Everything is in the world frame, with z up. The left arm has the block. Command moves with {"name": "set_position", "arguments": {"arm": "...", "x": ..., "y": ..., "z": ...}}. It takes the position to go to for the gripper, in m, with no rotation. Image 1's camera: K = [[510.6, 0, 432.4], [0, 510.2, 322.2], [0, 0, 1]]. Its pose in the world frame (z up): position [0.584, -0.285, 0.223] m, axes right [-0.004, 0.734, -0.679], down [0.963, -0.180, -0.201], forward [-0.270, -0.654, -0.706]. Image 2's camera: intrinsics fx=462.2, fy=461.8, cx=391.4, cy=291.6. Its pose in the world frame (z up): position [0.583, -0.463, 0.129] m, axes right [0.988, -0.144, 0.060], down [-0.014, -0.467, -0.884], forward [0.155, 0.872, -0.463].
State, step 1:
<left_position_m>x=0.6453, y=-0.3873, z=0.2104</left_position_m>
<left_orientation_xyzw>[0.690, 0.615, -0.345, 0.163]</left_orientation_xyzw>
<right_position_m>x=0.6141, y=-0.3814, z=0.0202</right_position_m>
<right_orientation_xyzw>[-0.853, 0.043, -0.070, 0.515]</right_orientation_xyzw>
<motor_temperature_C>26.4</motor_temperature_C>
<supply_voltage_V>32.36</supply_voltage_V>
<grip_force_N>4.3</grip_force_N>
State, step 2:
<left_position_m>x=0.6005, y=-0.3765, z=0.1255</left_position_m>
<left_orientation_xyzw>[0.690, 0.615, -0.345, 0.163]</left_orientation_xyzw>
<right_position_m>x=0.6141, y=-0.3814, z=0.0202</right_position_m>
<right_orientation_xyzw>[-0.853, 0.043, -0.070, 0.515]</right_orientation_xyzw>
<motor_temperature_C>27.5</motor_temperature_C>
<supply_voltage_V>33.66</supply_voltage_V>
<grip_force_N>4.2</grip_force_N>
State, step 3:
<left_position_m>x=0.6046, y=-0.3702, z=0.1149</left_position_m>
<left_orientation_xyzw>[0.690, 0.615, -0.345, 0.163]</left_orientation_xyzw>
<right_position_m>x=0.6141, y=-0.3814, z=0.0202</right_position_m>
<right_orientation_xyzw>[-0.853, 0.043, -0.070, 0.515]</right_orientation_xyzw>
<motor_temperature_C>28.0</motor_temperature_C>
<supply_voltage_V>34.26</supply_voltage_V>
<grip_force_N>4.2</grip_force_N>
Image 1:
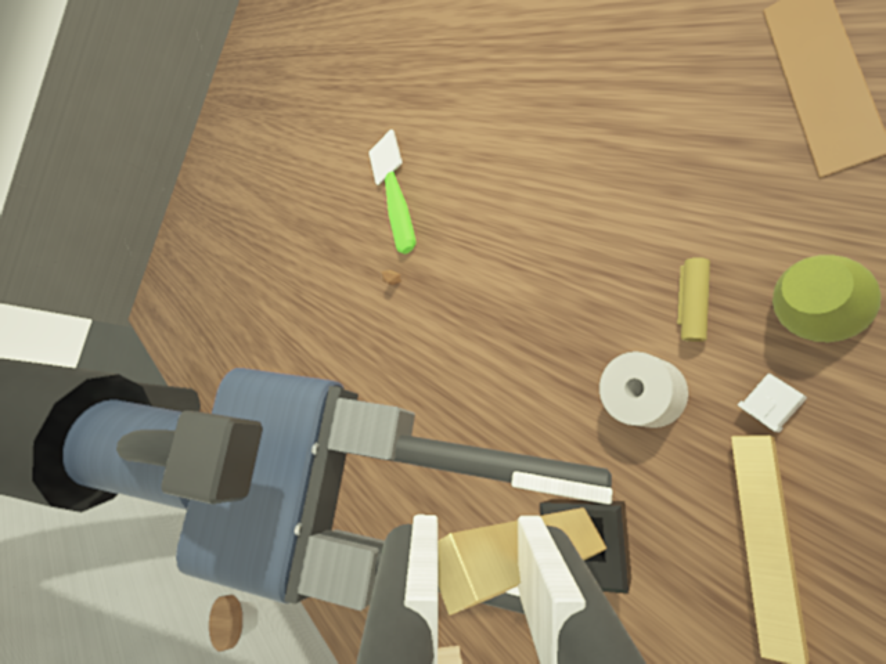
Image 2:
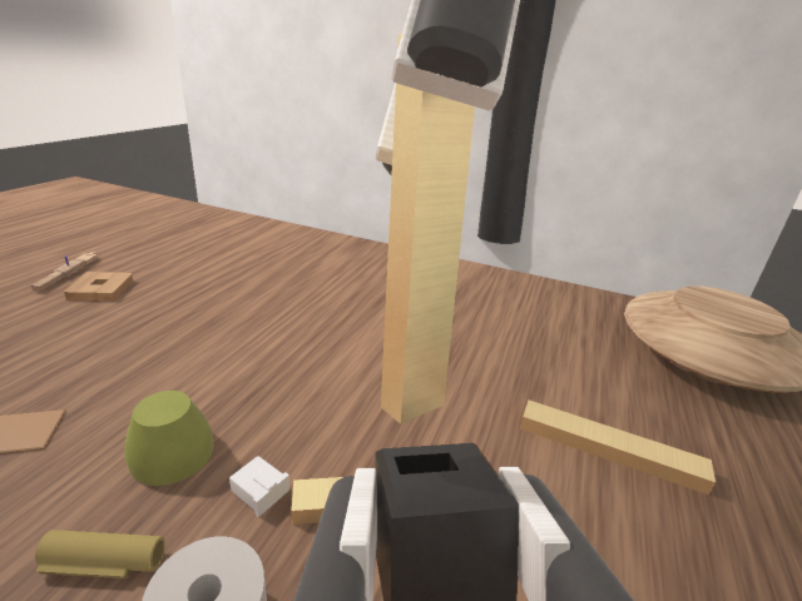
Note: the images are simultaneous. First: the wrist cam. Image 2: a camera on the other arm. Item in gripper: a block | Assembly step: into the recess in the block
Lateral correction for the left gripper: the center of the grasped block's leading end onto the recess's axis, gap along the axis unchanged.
{"name": "set_position", "arguments": {"arm": "left", "x": 0.6083, "y": -0.3701, "z": 0.1149}}

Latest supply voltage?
34.26 V

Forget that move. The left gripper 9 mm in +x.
{"name": "set_position", "arguments": {"arm": "left", "x": 0.6136, "y": -0.3702, "z": 0.1149}}

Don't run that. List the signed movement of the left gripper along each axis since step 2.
x=0.0041, y=0.0063, z=-0.0106
